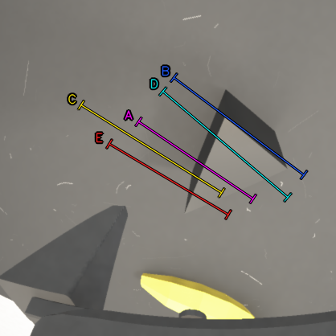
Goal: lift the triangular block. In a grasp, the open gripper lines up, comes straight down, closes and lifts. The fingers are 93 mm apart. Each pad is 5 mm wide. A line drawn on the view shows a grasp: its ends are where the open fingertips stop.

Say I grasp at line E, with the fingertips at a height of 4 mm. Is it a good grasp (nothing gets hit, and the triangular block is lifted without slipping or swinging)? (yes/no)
no
